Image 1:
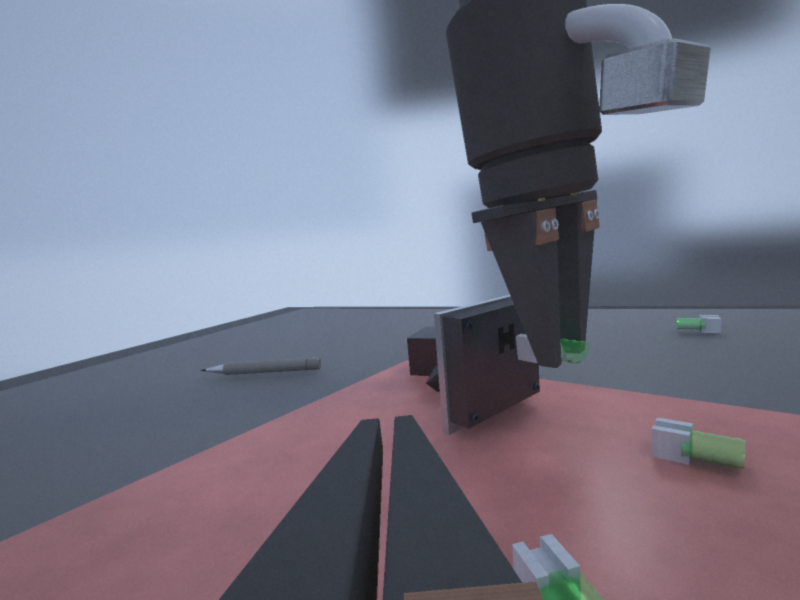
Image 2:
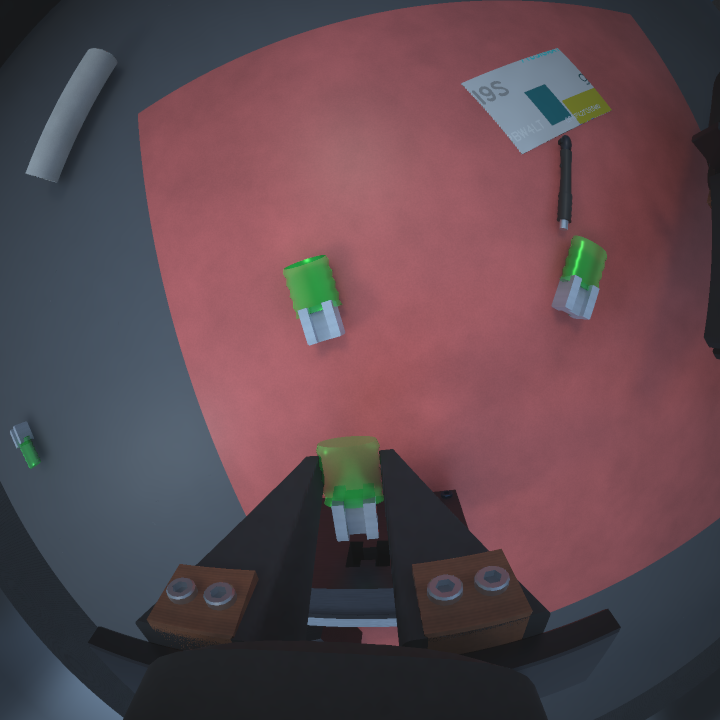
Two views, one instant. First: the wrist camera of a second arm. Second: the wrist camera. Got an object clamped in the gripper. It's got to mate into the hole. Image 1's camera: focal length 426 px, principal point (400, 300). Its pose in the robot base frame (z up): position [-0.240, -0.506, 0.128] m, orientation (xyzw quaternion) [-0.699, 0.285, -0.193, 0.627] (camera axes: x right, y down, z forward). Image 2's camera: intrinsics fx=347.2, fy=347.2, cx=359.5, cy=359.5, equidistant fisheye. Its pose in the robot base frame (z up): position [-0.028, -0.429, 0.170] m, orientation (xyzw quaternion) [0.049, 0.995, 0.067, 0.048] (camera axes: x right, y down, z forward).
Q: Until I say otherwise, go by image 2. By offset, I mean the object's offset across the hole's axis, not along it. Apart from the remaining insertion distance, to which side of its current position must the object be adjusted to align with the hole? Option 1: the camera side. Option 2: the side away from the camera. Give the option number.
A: 1
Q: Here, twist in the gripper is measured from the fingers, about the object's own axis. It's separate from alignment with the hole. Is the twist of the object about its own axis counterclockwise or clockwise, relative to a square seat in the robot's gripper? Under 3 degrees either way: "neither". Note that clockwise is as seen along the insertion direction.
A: neither
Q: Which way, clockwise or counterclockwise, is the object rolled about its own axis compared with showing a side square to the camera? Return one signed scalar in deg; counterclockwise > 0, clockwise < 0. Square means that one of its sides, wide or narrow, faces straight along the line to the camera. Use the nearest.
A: -5
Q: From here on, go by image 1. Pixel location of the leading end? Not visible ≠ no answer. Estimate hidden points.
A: (523, 343)
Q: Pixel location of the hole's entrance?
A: (506, 338)
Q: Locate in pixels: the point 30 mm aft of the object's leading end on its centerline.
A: (567, 350)
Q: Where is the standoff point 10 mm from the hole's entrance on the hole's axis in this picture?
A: (519, 340)
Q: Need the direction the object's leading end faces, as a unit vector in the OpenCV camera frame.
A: [-0.64, -0.05, 0.77]
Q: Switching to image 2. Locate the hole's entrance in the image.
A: (368, 553)
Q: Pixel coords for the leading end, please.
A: (358, 529)
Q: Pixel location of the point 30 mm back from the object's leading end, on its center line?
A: (349, 463)
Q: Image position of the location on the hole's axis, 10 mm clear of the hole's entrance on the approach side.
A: (366, 534)
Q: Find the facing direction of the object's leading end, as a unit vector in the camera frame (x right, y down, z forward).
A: [0.10, 0.99, 0.13]
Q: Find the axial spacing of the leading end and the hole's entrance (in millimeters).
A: 11 mm
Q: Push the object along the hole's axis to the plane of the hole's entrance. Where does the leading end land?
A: (360, 549)
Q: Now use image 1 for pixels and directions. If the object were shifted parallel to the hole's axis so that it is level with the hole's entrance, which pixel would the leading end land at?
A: (510, 341)
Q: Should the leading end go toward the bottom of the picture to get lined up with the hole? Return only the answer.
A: No
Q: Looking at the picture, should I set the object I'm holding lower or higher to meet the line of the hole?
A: higher
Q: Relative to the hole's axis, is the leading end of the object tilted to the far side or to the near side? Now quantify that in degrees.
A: 0 degrees
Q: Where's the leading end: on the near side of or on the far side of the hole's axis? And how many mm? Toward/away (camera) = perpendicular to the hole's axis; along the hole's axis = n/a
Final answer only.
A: Far side, 4 mm
